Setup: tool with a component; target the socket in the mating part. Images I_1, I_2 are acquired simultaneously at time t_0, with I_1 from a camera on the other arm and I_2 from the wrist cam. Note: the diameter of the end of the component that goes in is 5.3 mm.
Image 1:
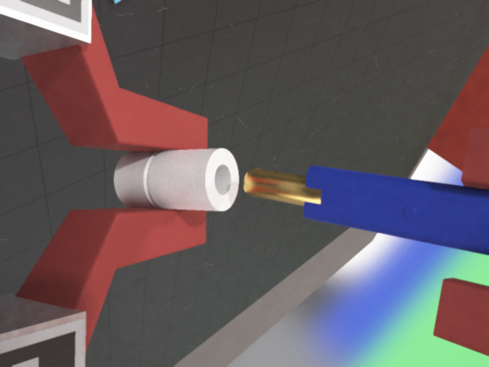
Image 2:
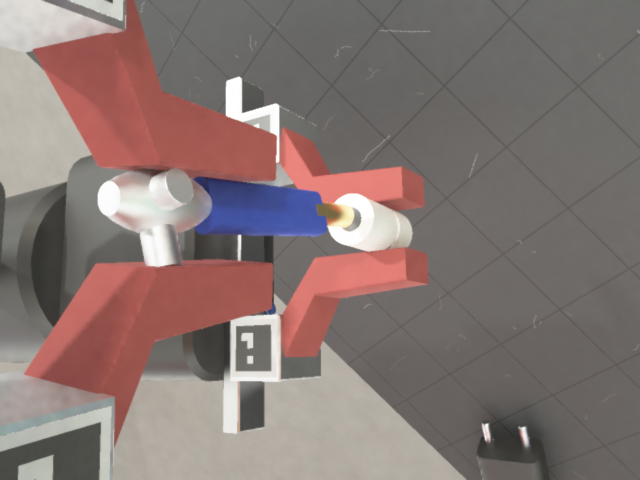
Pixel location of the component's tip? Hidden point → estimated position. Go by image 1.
(250, 181)
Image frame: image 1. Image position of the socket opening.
(223, 179)
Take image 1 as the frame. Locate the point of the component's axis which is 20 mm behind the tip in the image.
(351, 198)
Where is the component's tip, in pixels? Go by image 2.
(344, 215)
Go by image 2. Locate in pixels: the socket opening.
(350, 219)
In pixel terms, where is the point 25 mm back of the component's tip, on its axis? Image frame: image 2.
(280, 211)
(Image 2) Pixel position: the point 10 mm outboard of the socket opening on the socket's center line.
(328, 211)
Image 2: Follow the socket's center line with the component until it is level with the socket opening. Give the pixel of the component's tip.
(355, 219)
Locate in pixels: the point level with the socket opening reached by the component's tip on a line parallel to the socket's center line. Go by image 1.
(226, 181)
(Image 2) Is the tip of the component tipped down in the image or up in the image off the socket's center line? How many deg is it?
8.1° up
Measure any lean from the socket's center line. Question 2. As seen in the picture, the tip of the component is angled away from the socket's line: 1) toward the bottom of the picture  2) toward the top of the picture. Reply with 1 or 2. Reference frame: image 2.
2
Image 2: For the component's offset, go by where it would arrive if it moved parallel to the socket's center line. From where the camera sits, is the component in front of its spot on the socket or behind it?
in front
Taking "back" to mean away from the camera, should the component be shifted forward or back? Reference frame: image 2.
back
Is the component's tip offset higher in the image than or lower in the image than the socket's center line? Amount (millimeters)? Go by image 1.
0.4 mm lower
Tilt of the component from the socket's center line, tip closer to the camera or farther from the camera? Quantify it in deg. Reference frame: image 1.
1.7° farther
